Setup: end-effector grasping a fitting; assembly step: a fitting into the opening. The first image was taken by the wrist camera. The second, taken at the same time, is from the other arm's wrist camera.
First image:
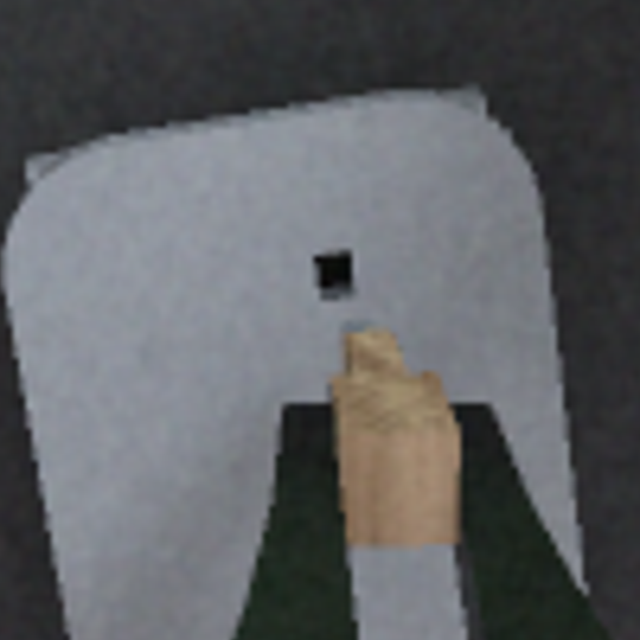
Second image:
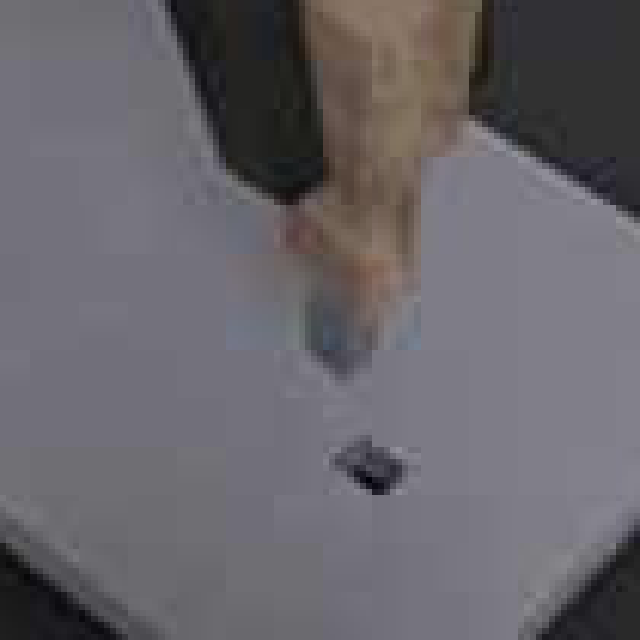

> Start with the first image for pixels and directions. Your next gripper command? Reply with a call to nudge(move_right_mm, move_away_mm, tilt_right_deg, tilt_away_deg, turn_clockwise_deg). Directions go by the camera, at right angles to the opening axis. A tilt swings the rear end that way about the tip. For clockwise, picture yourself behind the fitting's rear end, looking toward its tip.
nudge(-0.4, -3.0, 0, 0, -7)
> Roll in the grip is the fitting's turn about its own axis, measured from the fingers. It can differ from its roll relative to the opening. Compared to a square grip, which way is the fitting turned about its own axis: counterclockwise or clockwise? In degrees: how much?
Can't tell exactly from this view: probably between 2 degrees clockwise and 28 degrees counterclockwise. A closer look or another angle would help.
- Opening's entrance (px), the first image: (335, 276)
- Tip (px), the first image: (358, 341)
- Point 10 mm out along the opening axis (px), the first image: (344, 308)
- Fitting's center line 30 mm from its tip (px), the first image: (393, 461)
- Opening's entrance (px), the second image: (371, 466)
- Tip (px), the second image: (338, 355)
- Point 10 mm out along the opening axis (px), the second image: (380, 381)
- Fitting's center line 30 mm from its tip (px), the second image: (364, 42)
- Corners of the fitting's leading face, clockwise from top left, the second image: (303, 348), (333, 326), (374, 362), (343, 384)
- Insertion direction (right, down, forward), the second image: [-0.02, 0.64, 0.77]
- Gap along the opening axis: 11.0 mm
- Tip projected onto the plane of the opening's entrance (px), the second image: (330, 450)
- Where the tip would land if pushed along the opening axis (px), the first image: (348, 304)
